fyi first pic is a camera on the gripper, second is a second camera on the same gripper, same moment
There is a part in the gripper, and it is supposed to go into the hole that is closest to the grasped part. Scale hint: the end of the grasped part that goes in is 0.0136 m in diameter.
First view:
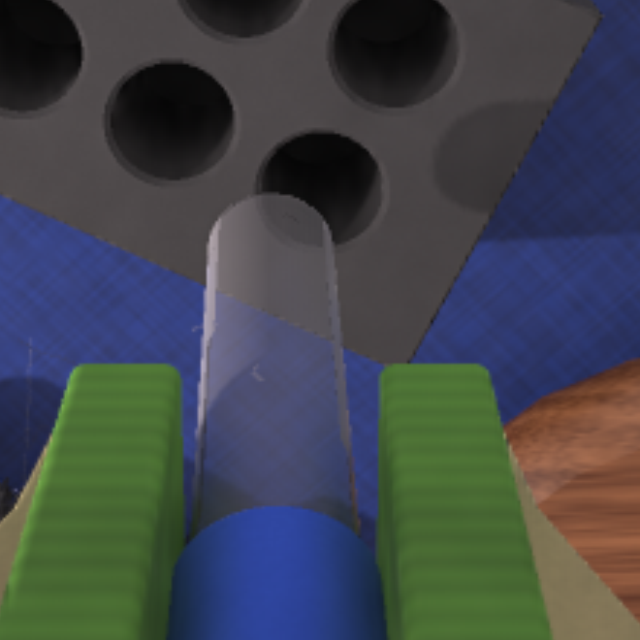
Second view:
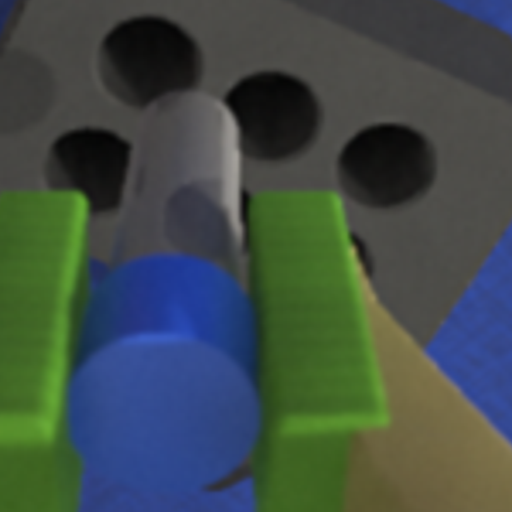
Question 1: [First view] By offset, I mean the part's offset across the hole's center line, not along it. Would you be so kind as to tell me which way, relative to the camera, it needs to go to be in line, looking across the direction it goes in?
Away from the camera

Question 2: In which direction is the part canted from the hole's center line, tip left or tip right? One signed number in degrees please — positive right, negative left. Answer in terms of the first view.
-2

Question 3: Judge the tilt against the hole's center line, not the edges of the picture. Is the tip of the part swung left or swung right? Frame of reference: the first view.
It's swung left.

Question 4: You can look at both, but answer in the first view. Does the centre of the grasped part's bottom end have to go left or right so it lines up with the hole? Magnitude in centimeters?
Right, 0.6 cm

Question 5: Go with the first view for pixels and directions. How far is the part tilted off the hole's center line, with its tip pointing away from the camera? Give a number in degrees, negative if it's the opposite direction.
-6

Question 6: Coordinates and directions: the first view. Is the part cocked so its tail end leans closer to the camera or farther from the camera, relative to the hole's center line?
Farther
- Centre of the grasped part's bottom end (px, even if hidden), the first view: (270, 244)
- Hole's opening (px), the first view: (322, 192)
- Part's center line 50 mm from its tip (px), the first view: (275, 564)
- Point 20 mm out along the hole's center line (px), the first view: (324, 259)
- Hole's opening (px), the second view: (147, 65)
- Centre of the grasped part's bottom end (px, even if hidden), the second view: (186, 135)
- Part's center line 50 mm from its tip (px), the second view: (170, 315)
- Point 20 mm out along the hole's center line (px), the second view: (142, 125)
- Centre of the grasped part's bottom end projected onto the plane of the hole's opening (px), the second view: (187, 75)
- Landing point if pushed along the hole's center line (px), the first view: (274, 179)

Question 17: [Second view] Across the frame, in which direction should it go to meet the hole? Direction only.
left

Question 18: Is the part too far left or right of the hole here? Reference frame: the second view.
right
